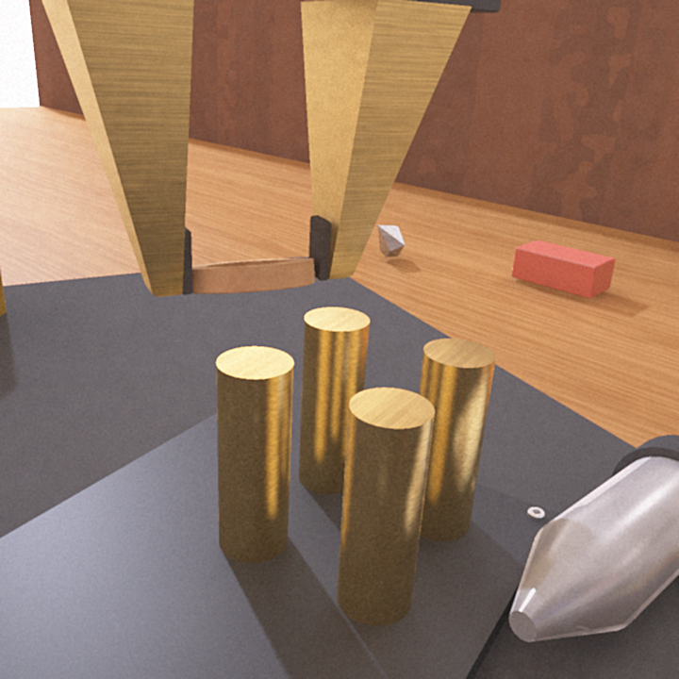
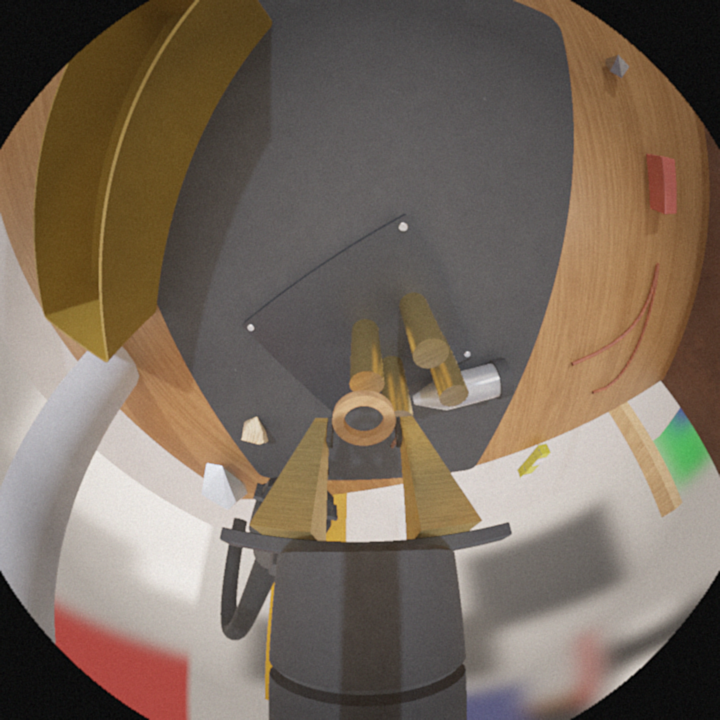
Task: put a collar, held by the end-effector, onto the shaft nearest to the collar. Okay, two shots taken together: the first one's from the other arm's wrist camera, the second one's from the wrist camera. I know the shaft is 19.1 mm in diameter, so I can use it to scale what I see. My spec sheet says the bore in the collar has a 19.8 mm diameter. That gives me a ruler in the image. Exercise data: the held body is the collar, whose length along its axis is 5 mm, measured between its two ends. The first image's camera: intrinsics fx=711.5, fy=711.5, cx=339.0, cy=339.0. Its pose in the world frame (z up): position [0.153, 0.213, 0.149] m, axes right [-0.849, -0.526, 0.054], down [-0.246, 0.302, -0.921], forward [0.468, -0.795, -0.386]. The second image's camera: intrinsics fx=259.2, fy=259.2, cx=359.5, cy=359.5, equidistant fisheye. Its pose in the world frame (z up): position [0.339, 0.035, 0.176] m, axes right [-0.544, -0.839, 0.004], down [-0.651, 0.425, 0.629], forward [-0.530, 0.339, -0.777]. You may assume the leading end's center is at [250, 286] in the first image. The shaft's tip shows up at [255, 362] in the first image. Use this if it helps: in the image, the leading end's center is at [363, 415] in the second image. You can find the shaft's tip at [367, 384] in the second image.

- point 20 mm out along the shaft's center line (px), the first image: [255, 285]
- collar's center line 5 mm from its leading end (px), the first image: [248, 265]
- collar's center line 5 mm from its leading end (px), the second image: [364, 422]
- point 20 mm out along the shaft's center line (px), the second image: [368, 412]
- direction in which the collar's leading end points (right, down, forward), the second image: [0.00, -0.41, 0.91]
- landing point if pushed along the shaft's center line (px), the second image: [363, 386]
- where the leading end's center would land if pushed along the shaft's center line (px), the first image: [249, 366]
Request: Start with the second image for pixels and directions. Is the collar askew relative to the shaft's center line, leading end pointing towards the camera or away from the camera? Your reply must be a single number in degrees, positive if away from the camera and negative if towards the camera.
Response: +14.8
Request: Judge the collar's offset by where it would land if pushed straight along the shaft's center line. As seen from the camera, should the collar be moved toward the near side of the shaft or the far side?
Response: near
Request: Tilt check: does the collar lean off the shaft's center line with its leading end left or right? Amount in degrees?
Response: left, 0.2 deg
